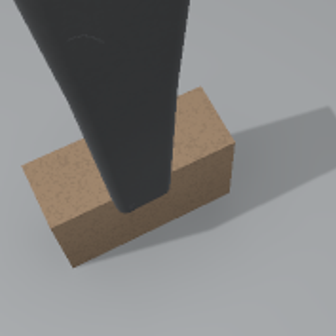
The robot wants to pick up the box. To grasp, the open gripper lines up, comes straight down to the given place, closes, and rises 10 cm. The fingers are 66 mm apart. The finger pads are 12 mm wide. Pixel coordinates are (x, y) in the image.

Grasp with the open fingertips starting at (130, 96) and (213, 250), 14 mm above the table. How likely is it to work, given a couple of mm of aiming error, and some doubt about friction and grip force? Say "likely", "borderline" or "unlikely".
likely
